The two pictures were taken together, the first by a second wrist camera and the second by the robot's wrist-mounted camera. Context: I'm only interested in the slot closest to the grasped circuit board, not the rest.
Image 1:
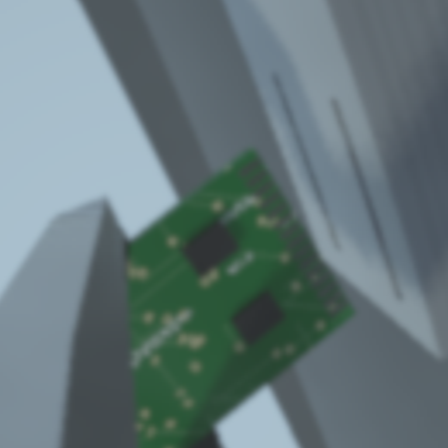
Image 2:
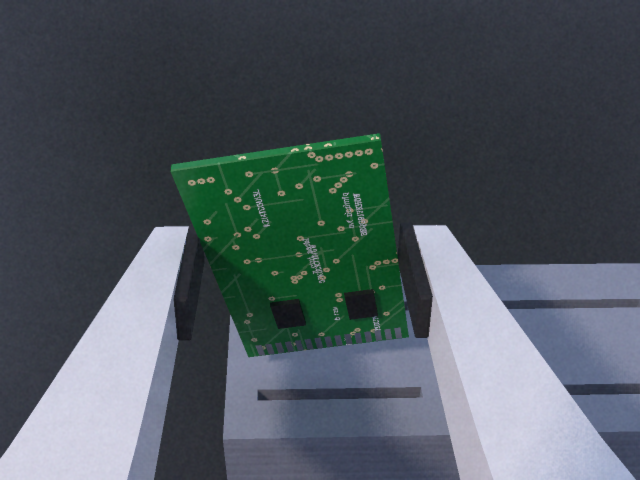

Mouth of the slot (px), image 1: (369, 204)
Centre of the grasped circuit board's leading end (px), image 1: (306, 233)
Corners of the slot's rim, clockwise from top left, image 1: (329, 97), (337, 100), (403, 302), (396, 296)
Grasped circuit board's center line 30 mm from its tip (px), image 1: (149, 357)
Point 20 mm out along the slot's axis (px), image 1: (248, 263)
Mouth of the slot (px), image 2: (340, 393)
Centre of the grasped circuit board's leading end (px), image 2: (327, 344)
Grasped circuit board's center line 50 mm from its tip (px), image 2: (278, 167)
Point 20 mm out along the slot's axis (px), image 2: (344, 330)
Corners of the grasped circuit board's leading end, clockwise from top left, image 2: (248, 351), (408, 331), (409, 337), (248, 357)
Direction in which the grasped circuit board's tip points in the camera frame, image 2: [0.16, 0.65, 0.74]
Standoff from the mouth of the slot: 9.0 mm
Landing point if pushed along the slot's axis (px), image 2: (326, 371)
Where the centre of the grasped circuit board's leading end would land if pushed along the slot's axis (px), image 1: (358, 208)

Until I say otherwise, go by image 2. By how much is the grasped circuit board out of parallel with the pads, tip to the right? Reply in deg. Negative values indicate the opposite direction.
11

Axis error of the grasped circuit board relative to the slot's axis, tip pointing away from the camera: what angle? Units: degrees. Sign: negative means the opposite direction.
6

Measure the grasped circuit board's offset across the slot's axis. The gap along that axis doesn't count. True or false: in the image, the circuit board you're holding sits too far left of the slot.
True

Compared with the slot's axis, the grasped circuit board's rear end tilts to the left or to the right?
Left

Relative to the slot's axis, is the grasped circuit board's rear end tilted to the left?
Yes

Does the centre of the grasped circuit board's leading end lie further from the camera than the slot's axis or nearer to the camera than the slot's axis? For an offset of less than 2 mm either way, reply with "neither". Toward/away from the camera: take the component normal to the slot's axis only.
Further

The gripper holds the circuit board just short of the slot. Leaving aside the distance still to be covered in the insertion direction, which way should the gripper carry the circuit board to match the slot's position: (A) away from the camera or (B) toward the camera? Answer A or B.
B
